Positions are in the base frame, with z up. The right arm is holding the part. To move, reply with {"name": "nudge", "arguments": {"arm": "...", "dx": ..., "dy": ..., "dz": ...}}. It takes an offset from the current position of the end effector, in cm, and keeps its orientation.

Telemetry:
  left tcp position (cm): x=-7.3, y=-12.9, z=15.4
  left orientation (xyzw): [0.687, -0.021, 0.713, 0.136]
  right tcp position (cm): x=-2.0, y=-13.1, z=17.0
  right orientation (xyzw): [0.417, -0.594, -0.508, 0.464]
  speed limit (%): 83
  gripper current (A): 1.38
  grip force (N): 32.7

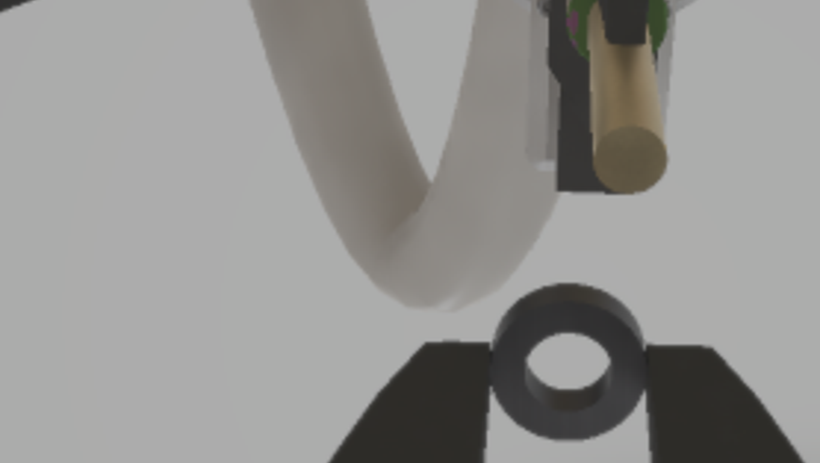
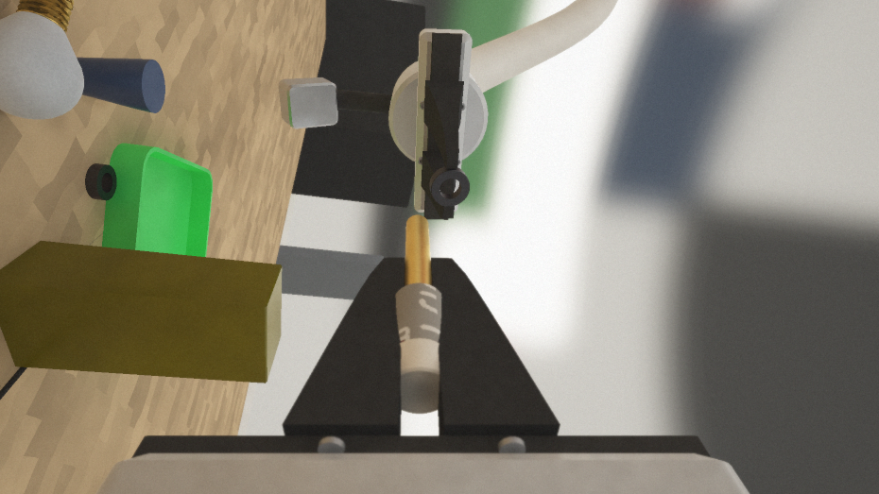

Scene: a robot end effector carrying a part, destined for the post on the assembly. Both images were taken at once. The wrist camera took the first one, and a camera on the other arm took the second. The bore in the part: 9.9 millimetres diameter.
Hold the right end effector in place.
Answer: {"name": "nudge", "arguments": {"arm": "right", "dx": 0.0, "dy": 0.0, "dz": 0.0}}
